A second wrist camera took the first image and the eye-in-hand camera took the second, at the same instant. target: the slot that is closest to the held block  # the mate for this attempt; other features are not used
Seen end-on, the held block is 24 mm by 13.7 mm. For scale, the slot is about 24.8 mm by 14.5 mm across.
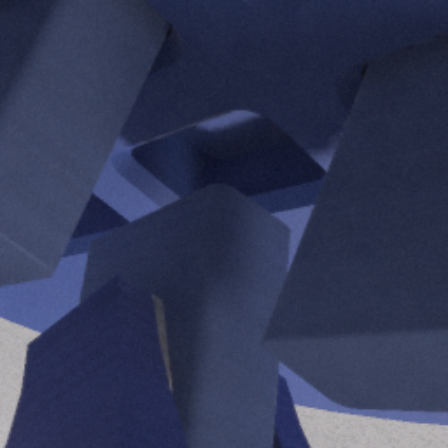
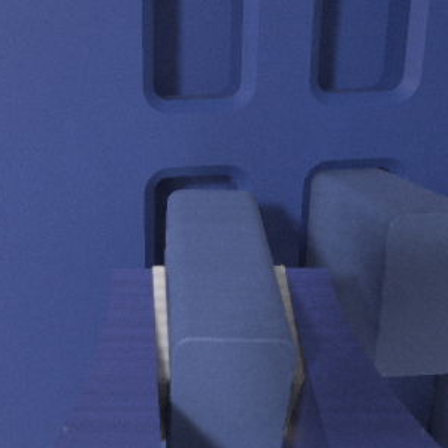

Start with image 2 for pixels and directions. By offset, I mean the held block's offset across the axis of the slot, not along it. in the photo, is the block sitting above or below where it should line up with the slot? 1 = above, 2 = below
1

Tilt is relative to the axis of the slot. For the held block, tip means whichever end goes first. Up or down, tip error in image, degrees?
Up 13°

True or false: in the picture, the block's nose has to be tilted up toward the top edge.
False

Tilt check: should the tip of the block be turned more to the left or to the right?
left

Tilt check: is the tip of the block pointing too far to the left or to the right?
right

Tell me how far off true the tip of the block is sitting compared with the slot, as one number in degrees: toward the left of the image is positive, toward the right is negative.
-7°
